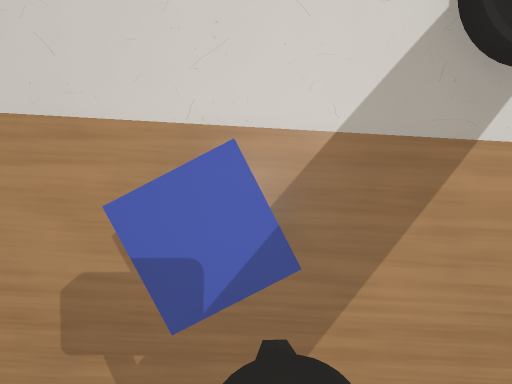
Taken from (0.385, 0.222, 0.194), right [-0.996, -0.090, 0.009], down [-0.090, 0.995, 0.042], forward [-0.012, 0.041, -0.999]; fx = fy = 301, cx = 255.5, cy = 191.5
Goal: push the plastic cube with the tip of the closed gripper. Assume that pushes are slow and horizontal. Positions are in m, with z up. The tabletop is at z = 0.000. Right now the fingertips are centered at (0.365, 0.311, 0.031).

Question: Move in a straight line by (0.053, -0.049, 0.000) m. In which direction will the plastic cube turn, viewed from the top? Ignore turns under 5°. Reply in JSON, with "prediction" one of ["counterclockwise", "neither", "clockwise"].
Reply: {"prediction": "clockwise"}

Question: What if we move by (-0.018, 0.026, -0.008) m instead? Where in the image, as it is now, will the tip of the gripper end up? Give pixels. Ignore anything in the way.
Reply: (299, 381)
